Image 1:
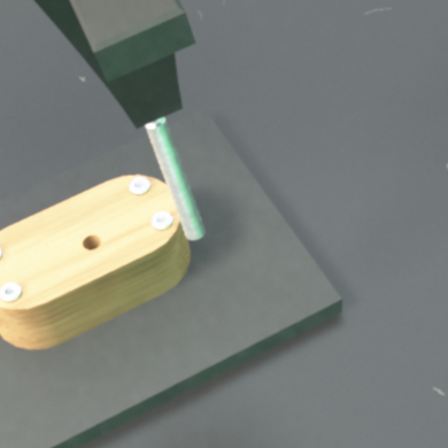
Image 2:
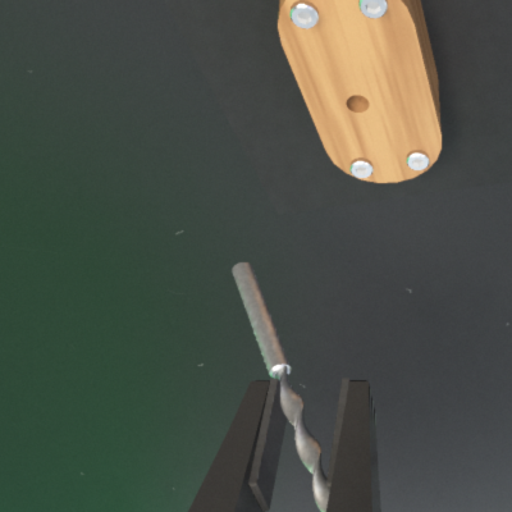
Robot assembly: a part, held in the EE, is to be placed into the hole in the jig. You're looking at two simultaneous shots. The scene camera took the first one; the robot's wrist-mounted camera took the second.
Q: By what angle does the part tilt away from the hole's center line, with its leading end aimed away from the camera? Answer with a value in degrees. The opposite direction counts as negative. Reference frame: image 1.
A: -19

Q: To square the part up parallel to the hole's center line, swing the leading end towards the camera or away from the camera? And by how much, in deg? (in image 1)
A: 19° away

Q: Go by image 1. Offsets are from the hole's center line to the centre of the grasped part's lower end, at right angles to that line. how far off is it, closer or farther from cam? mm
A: closer, 20.5 mm

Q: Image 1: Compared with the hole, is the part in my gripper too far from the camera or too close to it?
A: It's too close to the camera.

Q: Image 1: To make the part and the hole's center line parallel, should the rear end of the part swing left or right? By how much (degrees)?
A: 6° right

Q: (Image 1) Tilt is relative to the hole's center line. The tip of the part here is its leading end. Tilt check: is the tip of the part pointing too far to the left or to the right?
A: right
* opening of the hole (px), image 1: [91, 242]
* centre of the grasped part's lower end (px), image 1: [196, 235]
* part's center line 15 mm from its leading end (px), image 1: [171, 166]
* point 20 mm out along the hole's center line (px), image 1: [70, 179]
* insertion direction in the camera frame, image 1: [0.06, 0.57, 0.82]
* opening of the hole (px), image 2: [357, 104]
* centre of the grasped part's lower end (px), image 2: [241, 268]
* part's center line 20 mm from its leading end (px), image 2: [273, 353]
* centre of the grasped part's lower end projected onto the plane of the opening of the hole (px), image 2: [249, 180]
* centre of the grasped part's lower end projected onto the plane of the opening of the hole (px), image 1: [209, 298]

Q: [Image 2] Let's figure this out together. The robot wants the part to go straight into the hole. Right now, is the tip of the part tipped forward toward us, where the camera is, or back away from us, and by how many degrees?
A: Back away from us, 8 degrees.

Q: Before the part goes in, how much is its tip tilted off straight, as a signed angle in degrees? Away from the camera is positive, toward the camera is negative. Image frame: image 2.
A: +8°

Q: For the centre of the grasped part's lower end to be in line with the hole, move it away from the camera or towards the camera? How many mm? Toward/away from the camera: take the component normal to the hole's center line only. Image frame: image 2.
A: 21.7 mm towards
